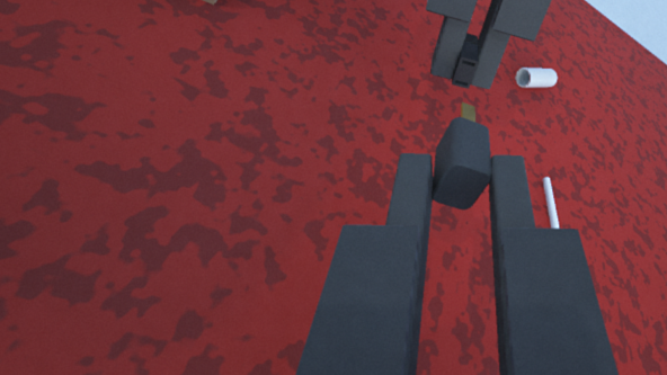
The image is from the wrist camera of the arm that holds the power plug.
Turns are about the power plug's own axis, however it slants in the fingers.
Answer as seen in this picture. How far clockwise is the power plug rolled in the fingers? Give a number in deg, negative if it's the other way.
24
